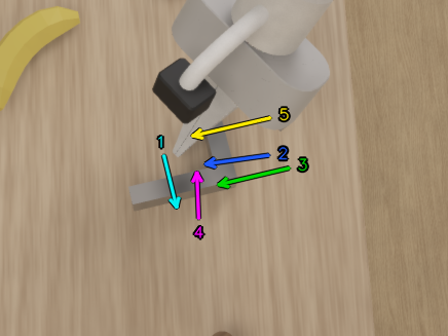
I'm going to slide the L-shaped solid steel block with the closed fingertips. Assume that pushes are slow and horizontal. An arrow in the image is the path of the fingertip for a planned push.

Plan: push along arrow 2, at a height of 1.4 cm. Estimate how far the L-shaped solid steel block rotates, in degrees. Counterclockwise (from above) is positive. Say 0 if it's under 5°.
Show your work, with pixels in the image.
The push goes from (268, 155) to (206, 164).
In the image, it goes mostly left.
The center of mass is at (195, 165).
The push's line passes through the center of mass.
Pushing left, through the center of mass, slides it with almost no turn.
Answer: 0
